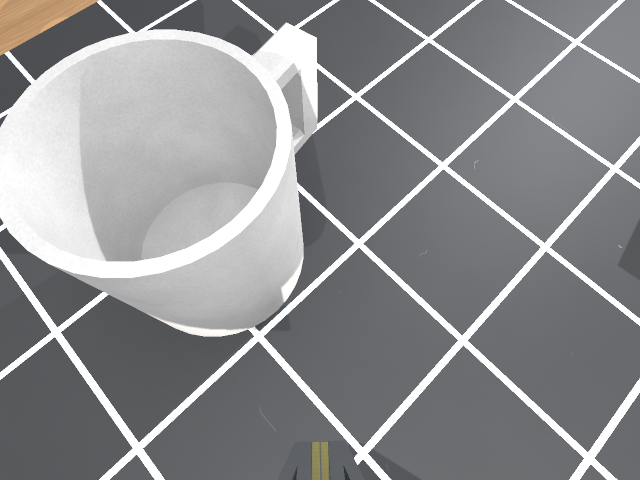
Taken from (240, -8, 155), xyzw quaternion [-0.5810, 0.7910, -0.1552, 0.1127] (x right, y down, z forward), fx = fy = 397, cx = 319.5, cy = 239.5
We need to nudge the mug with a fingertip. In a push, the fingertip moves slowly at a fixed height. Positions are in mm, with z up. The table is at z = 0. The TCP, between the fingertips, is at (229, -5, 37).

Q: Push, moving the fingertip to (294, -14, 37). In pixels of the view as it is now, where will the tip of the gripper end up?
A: (284, 224)

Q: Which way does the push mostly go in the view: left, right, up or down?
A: up

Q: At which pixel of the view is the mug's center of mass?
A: (210, 204)

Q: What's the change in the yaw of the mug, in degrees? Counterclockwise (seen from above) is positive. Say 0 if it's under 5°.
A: 15

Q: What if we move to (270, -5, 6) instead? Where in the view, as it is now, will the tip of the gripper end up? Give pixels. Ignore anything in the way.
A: (287, 322)
